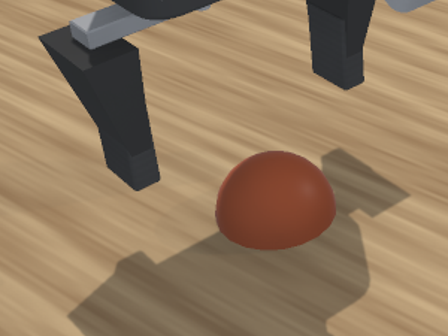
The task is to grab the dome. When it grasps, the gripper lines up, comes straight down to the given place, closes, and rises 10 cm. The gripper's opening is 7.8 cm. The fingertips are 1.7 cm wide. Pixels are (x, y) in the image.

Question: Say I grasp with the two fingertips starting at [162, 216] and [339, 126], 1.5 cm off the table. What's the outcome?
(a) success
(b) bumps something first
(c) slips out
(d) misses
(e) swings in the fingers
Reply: c
